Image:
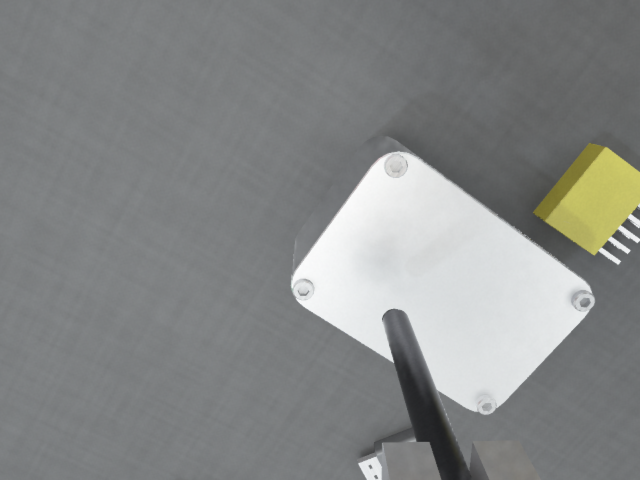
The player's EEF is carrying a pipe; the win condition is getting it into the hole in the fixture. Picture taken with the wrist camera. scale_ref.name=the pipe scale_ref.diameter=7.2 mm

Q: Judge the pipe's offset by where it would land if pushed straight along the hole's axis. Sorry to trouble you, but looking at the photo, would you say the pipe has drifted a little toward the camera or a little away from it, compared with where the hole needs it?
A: toward
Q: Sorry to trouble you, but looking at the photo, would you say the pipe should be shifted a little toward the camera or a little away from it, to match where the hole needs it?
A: away
